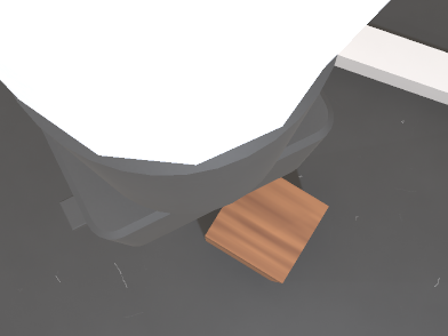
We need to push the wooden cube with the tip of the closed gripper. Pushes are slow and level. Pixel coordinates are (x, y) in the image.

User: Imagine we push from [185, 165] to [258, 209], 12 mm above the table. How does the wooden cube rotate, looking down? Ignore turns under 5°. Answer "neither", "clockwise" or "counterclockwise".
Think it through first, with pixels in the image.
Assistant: In the image, it goes mostly right.
The center of mass is at [262, 225].
The push's line passes above the center of mass.
Pushing right, above the center of mass, turns it clockwise.
Answer: clockwise
